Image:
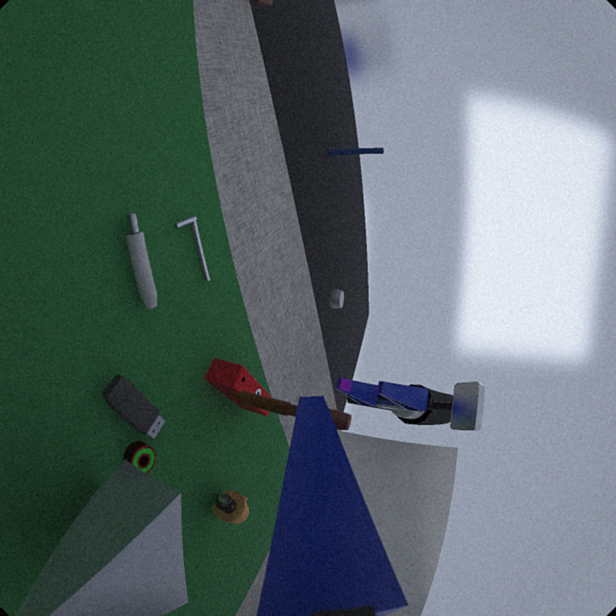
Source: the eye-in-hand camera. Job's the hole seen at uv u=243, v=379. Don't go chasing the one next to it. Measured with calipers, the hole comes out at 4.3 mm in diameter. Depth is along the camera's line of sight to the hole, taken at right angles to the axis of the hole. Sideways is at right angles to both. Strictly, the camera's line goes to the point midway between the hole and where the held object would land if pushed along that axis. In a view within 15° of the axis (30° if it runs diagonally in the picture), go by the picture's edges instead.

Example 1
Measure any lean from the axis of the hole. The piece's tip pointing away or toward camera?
away

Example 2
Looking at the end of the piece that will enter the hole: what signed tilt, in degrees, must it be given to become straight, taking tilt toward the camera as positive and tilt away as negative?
3°

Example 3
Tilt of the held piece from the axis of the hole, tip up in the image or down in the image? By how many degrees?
Down, 1°

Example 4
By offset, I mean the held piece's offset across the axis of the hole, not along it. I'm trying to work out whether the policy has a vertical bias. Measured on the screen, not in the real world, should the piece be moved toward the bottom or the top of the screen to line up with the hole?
Top

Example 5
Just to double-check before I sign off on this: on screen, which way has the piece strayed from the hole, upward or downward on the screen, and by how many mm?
Downward, 12 mm

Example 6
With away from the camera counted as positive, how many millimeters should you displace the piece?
13 mm

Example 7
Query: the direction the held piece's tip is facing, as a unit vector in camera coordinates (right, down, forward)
[-0.92, -0.07, 0.39]

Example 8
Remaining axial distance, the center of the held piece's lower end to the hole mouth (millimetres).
1 mm

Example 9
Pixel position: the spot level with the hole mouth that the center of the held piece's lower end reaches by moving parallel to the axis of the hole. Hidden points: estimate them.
[229, 392]

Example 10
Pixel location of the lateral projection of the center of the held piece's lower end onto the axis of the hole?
[244, 380]
